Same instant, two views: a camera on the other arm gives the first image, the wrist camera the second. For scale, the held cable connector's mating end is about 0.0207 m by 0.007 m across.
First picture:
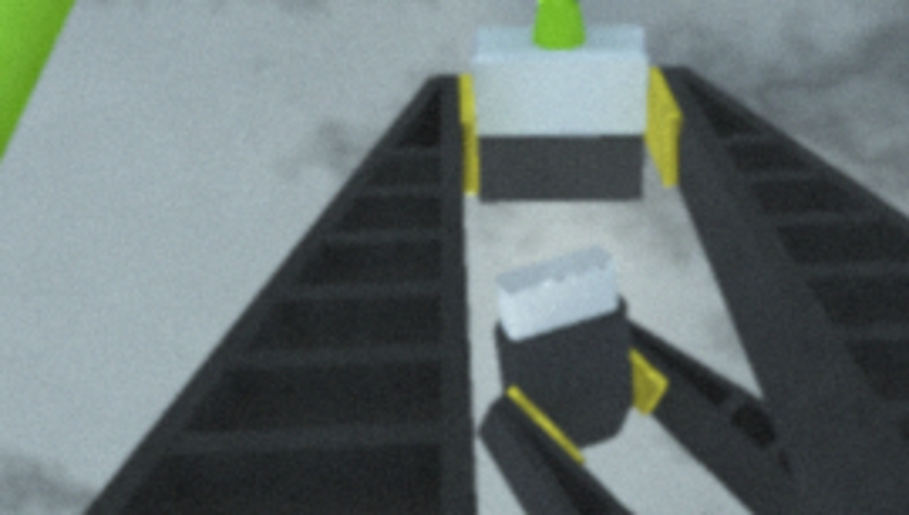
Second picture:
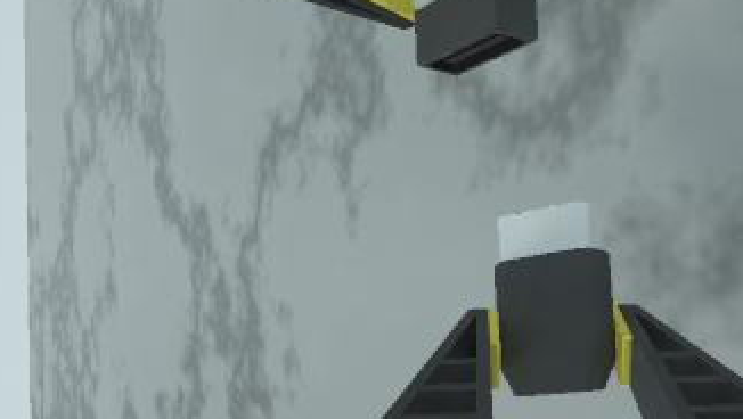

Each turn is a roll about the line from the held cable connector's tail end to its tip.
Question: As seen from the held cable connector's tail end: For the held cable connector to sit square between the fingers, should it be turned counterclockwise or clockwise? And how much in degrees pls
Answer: 29° clockwise
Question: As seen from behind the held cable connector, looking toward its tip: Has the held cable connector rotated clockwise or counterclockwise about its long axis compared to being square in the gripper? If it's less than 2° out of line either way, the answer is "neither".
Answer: counterclockwise
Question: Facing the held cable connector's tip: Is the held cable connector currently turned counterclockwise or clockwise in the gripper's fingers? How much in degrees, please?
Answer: 29° clockwise
